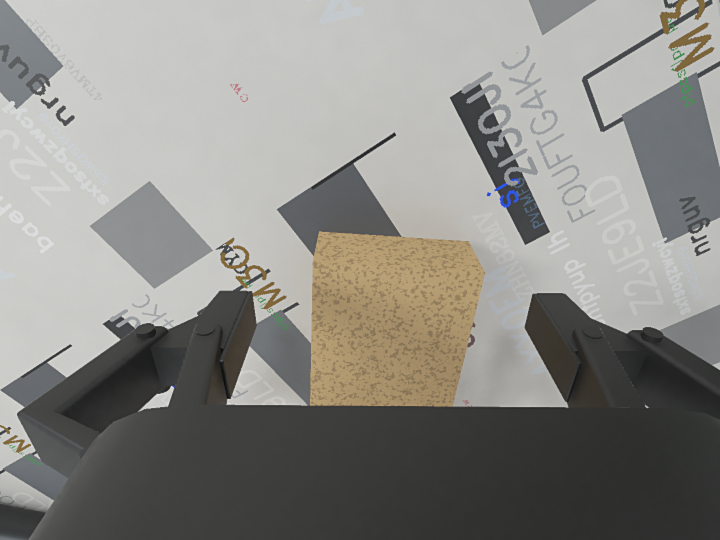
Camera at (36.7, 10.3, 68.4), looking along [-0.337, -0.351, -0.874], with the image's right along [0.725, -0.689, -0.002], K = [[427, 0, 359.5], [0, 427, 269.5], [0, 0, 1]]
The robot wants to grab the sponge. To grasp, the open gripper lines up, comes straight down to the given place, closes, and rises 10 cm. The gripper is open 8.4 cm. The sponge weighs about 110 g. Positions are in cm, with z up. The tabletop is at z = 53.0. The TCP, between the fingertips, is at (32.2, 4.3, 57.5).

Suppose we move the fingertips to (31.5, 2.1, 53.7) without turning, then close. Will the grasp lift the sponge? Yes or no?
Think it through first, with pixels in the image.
Open fingertips: (305, 297) and (510, 298)
Their height above the table: 0.7 cm
Way in: clear.
The fingers overlap it by 1.9 cm from their tips.
Width at the pads: 6.0 cm
Once gripped, the pads press on it about 5° from head-on.
Weight: about 110 g
Center of mass: (384, 347), 2.1 cm horizontally from the middle of where it's gripped
The pads can hold that.
Answer: Yes

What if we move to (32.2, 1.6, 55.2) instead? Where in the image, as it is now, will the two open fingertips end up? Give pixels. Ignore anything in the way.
(323, 316) and (546, 318)

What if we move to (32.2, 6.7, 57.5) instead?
(190, 258) and (482, 260)

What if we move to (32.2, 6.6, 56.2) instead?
(207, 241) and (473, 243)

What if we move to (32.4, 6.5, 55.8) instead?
(216, 234) and (476, 236)

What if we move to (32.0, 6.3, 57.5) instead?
(197, 271) and (485, 273)
